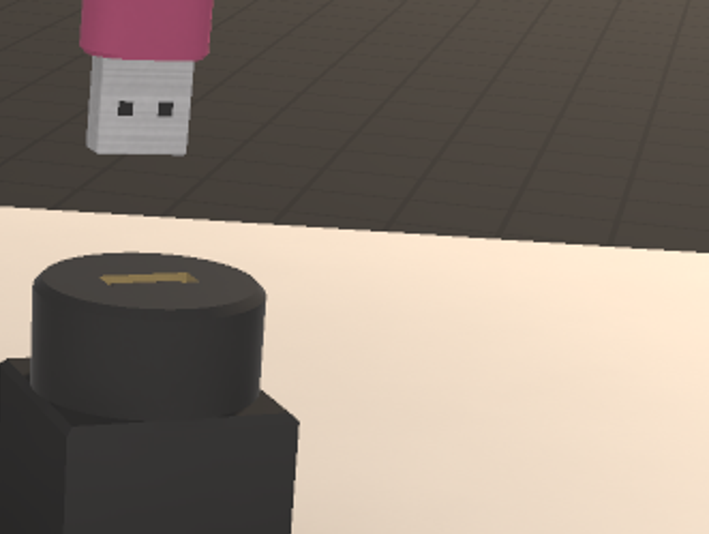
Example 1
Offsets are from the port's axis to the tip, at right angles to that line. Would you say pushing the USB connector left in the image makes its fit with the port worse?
Yes
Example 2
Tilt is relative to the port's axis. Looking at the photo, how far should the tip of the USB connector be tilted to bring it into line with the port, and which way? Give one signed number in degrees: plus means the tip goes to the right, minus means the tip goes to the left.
2°
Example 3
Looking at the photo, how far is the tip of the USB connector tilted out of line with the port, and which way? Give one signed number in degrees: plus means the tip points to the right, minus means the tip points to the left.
-2°
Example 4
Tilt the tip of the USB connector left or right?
Right
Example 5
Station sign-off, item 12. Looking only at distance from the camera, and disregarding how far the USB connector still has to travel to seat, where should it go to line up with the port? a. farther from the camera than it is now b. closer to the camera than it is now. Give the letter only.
a
